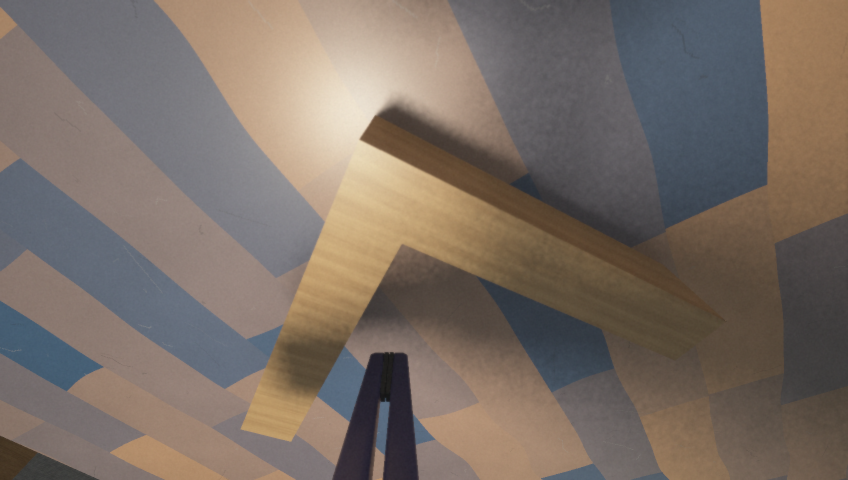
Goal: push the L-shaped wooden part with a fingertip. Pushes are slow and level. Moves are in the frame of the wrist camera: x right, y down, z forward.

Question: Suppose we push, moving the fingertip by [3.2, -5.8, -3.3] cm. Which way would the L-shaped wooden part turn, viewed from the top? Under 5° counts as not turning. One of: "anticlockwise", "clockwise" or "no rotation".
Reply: no rotation

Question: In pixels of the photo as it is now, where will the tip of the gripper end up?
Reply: [498, 179]

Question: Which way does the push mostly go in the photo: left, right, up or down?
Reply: up

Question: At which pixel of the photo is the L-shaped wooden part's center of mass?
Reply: [426, 282]

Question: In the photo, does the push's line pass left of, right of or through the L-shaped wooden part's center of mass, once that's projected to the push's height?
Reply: Through it
